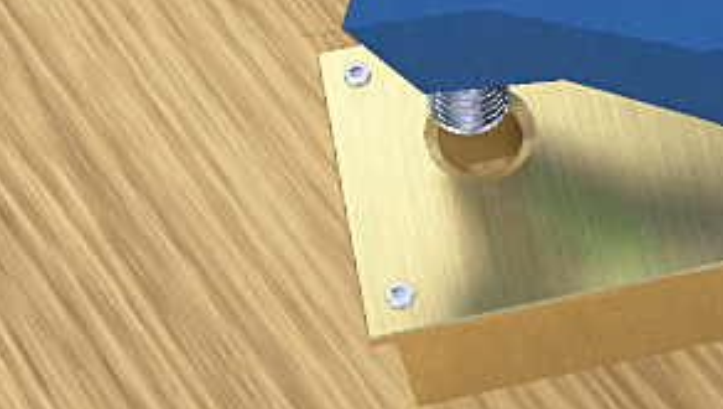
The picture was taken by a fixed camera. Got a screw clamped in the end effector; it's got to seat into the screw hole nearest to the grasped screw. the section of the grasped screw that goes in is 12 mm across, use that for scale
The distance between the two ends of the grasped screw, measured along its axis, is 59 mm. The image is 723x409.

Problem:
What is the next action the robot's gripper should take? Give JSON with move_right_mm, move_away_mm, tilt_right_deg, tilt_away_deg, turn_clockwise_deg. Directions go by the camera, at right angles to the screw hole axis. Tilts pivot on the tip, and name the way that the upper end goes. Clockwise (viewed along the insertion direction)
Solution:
{"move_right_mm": 1.0, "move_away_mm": -0.7, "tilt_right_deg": -3, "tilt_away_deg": -2, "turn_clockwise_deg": 0}
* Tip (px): (467, 100)
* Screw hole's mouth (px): (479, 132)
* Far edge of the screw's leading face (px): (462, 66)
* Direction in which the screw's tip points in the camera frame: [-0.03, 0.47, 0.88]
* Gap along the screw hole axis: 0.82 cm
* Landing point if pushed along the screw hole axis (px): (472, 128)
